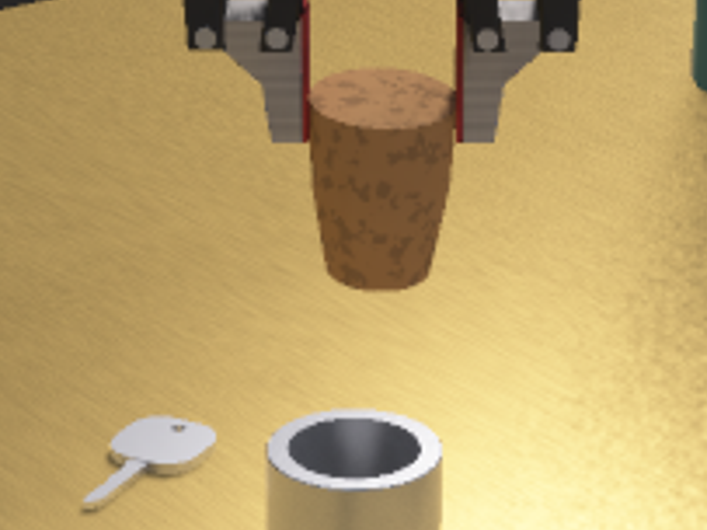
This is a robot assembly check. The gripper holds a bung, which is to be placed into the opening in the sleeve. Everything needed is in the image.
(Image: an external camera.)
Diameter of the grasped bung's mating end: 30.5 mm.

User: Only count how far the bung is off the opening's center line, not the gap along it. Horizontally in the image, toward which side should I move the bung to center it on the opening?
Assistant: The left.
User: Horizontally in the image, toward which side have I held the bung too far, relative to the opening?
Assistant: The right.
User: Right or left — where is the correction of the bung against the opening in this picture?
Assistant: Left
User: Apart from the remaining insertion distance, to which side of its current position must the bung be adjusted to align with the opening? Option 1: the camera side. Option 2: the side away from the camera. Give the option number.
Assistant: 1
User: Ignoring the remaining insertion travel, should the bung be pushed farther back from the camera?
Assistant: No.
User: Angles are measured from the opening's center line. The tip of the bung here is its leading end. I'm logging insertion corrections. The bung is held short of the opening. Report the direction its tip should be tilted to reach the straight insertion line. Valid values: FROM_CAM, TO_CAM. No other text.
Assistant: TO_CAM
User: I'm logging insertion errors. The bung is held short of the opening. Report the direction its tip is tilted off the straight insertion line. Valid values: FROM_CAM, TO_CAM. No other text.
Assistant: FROM_CAM
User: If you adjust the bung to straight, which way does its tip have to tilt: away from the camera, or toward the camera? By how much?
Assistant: Toward the camera, 4 degrees
